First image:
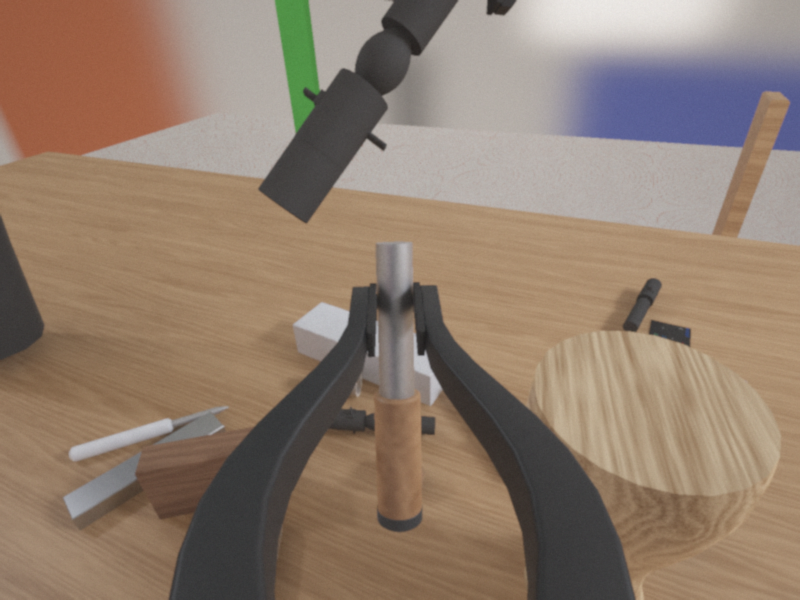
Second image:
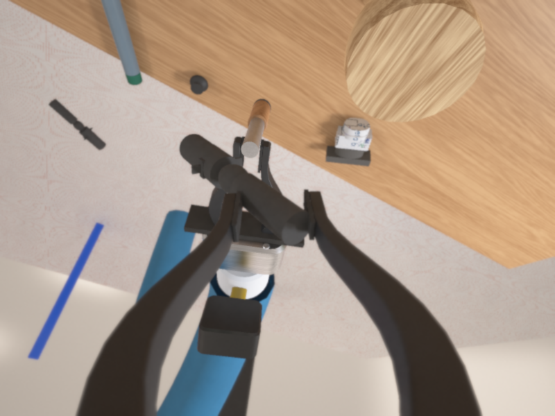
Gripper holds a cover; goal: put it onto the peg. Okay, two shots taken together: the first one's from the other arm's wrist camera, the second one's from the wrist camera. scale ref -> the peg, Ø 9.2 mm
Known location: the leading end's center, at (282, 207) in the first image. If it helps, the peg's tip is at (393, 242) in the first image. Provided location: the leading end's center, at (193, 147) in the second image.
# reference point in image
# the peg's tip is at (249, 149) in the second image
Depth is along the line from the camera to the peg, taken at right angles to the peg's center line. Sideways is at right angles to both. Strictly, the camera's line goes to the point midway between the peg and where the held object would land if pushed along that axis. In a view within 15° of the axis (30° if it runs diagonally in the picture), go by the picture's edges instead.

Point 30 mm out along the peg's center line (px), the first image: (391, 115)
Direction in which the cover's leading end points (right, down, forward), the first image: [-0.58, 0.81, 0.04]
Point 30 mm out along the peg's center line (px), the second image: (242, 176)
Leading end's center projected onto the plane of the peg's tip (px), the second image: (197, 140)
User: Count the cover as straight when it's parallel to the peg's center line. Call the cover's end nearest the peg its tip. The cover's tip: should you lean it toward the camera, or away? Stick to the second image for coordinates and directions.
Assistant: toward
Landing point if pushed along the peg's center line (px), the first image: (284, 245)
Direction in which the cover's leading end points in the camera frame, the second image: [-0.57, -0.43, 0.69]
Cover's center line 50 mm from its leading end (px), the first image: (401, 37)
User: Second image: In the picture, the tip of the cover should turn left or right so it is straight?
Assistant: right
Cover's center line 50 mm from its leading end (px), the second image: (244, 187)
